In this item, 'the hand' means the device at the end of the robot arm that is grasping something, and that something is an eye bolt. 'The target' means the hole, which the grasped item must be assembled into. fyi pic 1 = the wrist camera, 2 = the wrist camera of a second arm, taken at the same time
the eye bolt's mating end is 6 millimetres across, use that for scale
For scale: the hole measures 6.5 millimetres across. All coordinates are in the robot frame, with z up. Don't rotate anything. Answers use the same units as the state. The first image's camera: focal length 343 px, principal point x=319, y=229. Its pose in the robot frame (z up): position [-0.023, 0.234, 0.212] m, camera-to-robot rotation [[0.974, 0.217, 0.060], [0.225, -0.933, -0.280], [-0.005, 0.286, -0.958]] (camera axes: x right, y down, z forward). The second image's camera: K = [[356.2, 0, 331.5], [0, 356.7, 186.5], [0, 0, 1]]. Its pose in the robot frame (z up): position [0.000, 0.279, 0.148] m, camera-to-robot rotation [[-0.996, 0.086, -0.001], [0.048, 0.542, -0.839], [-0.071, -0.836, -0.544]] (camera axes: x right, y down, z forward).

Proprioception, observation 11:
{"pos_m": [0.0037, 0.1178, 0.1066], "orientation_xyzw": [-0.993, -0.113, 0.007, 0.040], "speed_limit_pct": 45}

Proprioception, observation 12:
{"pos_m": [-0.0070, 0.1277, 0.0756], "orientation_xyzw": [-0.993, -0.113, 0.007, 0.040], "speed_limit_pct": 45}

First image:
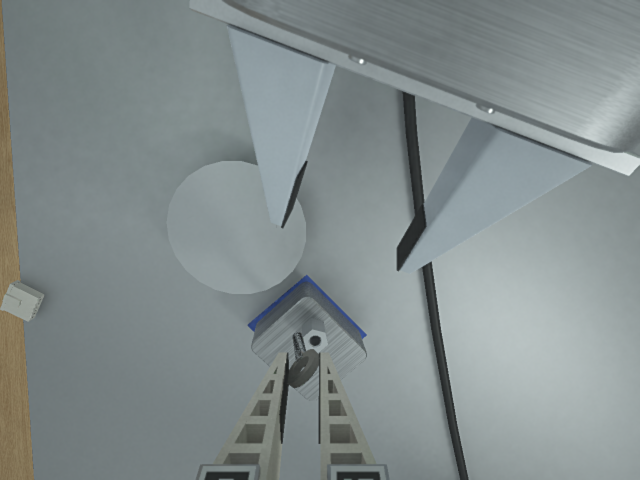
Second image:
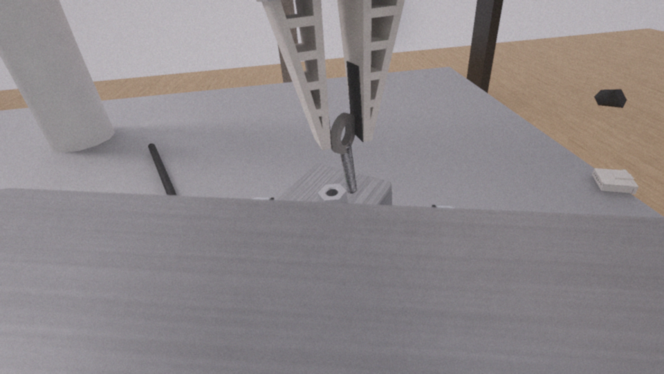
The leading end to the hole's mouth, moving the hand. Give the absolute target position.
[0.0037, 0.1261, 0.0745]
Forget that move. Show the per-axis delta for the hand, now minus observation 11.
[-0.0107, 0.0099, -0.0310]
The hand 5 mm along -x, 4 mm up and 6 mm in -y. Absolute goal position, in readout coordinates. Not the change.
[-0.0120, 0.1217, 0.0796]
